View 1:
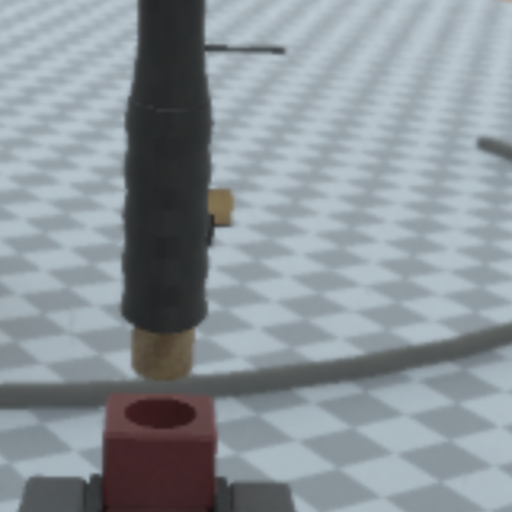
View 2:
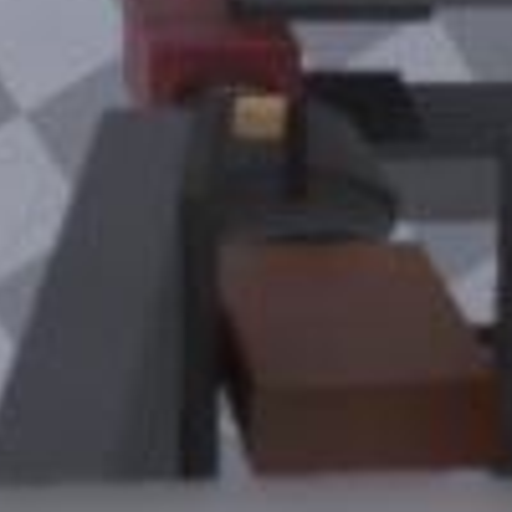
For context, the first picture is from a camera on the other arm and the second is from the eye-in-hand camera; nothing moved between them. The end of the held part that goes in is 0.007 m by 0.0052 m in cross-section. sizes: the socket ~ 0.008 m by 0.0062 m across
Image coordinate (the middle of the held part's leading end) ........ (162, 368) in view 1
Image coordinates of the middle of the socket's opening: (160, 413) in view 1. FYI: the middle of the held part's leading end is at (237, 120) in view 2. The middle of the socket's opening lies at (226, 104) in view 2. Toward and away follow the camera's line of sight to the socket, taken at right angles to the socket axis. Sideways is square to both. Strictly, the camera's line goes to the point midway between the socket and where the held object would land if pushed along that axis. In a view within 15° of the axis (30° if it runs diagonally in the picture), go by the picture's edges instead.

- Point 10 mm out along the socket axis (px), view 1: (163, 299)
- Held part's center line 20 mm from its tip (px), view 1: (168, 133)
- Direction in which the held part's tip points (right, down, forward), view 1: [-0.02, 0.99, 0.12]
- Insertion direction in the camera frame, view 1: [-0.02, 0.99, 0.12]
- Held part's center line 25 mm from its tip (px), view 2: (288, 233)
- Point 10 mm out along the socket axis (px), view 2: (243, 144)
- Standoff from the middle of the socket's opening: 4 mm
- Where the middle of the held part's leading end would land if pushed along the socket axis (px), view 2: (229, 104)
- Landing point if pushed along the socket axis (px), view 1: (160, 414)

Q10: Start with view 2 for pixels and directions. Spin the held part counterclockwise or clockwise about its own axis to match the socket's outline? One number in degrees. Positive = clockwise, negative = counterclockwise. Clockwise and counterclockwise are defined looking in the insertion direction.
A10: 0

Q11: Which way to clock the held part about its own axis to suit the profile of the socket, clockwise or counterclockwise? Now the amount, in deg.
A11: 0°

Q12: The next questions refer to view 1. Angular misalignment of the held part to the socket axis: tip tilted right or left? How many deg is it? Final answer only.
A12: 0°
